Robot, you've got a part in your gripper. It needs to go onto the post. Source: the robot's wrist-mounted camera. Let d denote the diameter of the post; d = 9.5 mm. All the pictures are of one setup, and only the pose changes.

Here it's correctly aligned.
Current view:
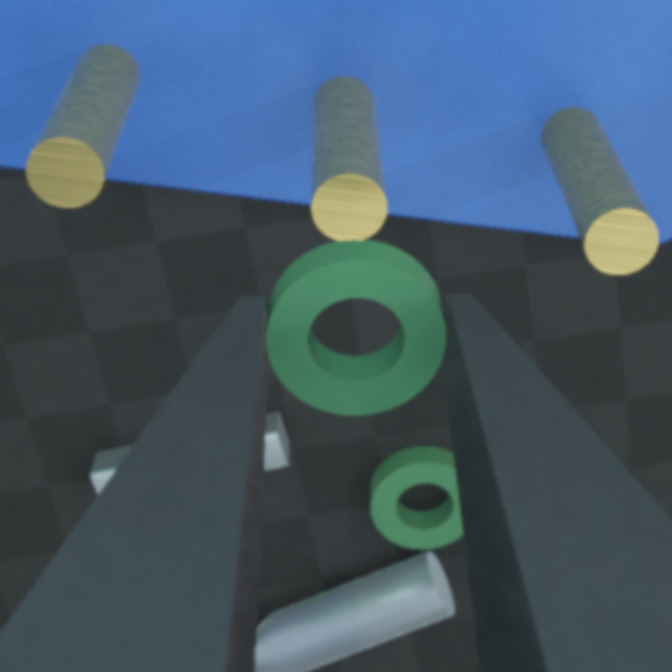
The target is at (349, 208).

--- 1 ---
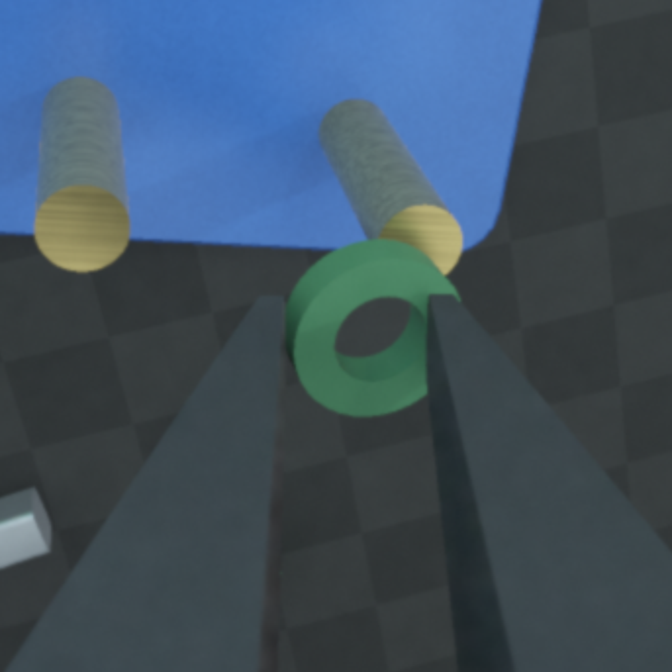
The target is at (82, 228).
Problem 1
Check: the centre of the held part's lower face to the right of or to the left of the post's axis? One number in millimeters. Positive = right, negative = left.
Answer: 26.1
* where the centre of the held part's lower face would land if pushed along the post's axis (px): (362, 307)

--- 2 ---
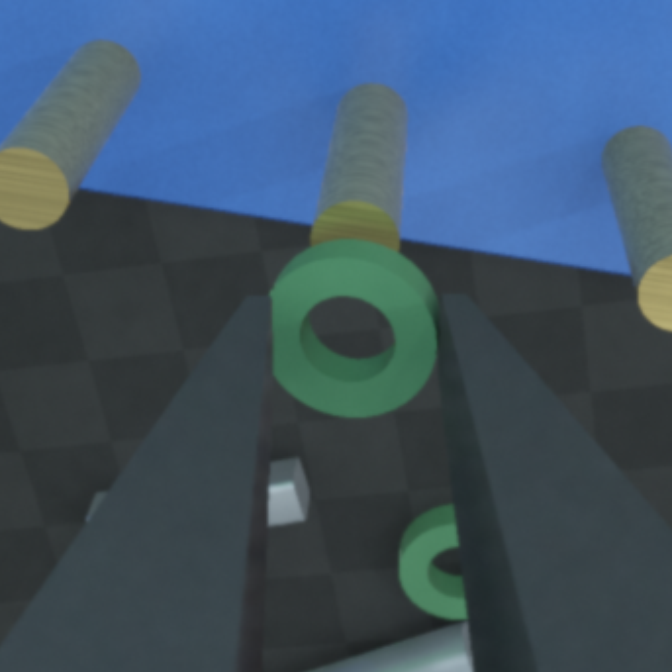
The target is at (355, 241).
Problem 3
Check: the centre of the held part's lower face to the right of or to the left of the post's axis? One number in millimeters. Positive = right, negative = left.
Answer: 1.0
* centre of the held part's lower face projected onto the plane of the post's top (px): (356, 306)

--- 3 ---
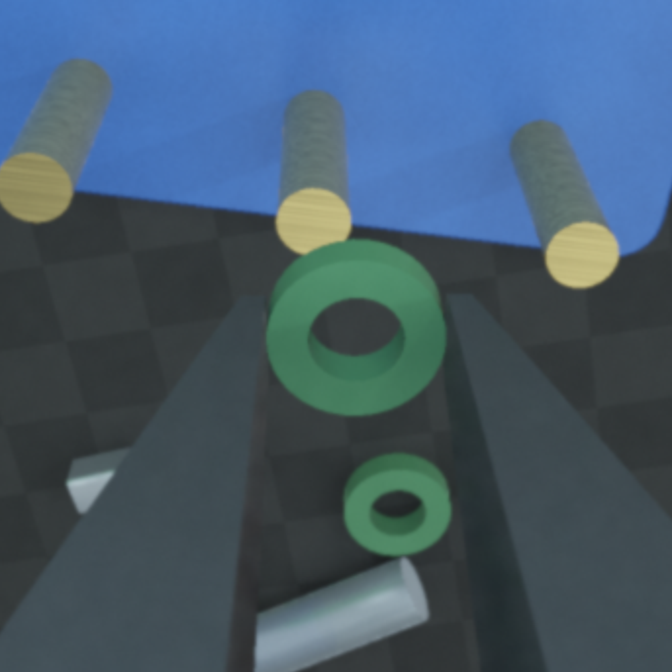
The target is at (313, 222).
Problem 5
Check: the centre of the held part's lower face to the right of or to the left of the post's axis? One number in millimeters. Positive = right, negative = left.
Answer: 4.6
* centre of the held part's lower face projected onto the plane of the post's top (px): (349, 201)

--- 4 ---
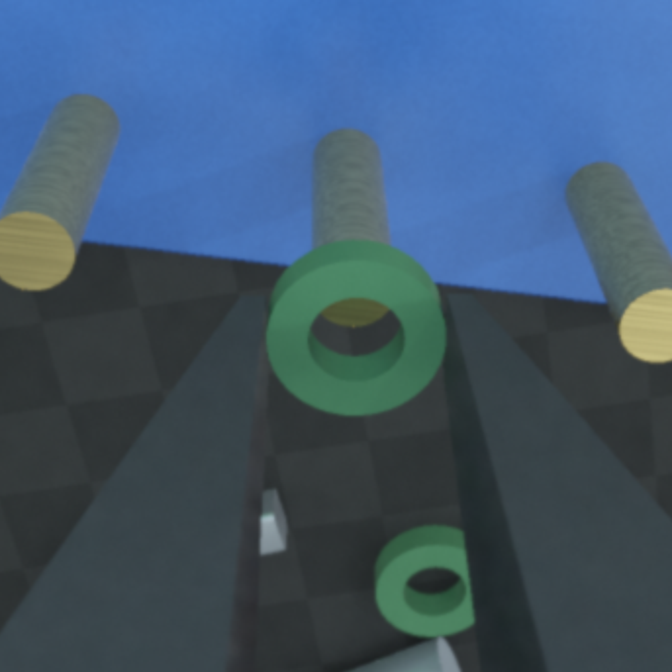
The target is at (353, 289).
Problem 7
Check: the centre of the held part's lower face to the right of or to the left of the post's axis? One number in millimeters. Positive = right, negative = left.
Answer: 0.0
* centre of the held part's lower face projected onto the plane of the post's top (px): (353, 290)

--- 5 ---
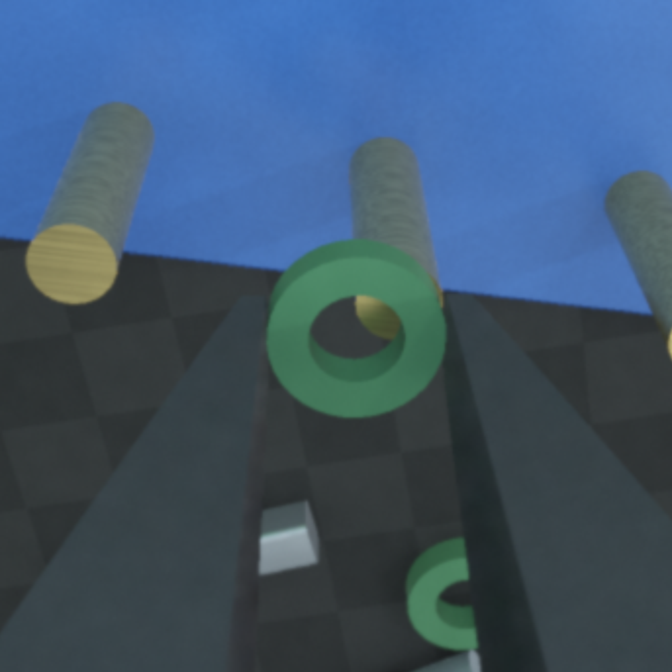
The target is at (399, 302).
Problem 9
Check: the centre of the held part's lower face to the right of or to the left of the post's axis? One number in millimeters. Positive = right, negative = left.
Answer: -5.0
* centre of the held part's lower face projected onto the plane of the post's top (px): (353, 305)

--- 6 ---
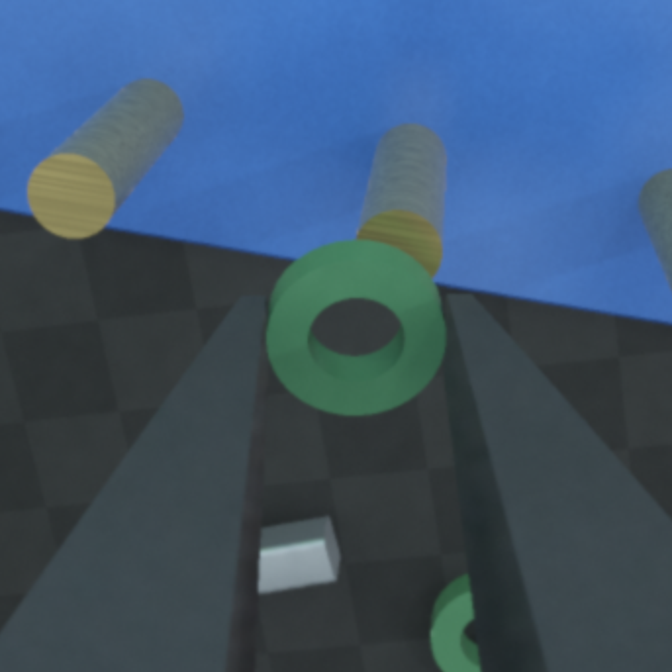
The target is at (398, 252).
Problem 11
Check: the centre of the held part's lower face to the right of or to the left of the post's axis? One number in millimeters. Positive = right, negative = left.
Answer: -3.4
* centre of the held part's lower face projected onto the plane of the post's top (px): (356, 310)
